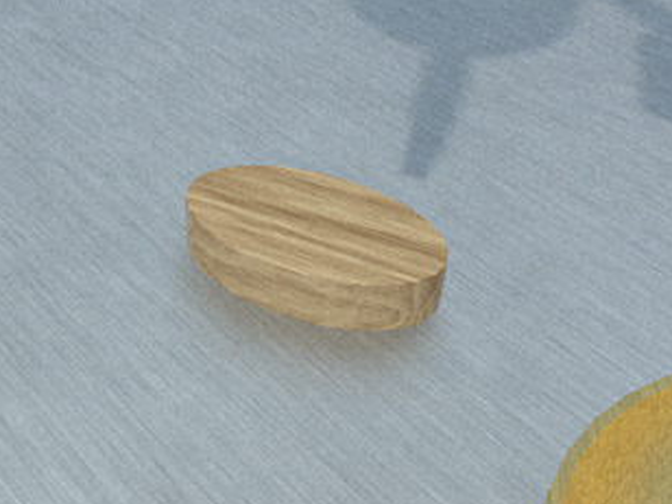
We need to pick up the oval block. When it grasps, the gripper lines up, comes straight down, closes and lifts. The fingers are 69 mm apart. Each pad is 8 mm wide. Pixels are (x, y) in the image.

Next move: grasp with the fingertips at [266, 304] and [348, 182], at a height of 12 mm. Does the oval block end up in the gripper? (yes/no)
yes
